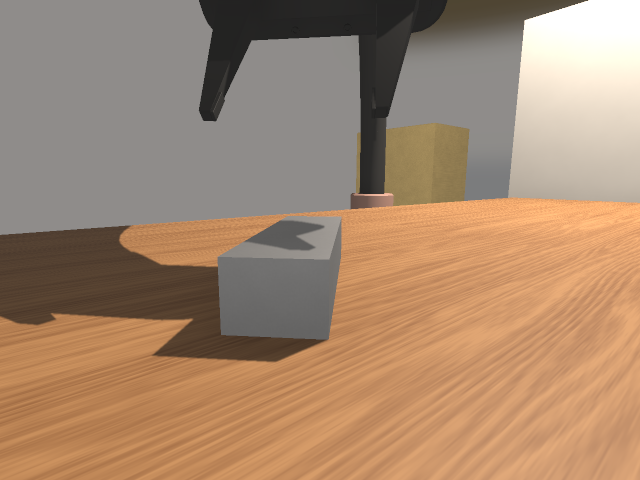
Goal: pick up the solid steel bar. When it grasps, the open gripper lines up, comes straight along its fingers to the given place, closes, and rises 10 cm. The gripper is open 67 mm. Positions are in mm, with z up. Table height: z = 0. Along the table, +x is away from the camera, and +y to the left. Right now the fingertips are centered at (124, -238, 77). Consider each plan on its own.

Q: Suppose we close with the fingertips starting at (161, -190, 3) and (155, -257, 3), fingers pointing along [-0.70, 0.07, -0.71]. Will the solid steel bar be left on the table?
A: Yes

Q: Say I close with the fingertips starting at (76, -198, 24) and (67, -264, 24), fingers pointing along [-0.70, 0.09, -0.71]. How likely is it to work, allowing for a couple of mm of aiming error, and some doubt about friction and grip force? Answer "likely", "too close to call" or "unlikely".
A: unlikely

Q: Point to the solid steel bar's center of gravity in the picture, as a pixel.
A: (301, 256)

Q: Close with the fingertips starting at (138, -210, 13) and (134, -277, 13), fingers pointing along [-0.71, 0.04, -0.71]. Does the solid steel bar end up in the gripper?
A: Yes

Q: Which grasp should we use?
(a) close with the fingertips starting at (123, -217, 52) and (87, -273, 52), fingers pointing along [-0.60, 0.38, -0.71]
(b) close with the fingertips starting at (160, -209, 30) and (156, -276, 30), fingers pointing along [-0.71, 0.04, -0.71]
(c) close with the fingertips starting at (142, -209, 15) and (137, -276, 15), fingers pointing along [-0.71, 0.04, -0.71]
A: (c)

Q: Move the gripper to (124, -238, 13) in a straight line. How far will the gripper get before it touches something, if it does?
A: All the way

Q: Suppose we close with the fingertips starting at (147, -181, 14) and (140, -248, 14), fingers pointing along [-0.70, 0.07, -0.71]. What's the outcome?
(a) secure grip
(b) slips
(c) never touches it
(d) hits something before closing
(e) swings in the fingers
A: d

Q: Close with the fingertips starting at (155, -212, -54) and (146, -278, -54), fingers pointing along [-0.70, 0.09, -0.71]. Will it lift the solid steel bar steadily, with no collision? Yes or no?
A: No

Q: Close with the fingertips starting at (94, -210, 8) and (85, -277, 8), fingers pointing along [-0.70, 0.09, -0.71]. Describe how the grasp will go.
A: It swings in the fingers, since they grip too far from its center of mass.
